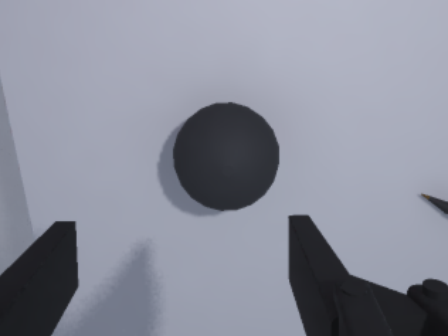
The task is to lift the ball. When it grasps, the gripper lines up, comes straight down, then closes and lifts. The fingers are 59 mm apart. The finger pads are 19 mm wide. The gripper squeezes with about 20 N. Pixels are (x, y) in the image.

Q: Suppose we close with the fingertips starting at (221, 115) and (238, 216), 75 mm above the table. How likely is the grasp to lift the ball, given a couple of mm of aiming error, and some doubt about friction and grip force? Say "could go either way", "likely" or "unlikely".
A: unlikely
